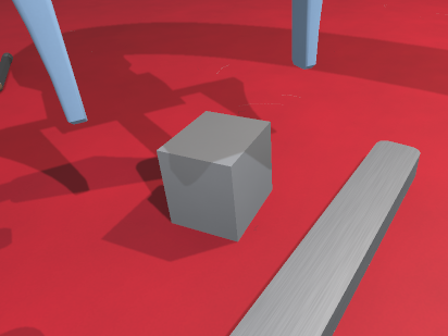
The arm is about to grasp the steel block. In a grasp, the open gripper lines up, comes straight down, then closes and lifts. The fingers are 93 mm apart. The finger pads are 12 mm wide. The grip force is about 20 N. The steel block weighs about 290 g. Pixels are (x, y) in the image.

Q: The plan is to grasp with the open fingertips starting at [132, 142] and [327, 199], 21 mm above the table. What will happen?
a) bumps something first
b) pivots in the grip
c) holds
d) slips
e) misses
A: c
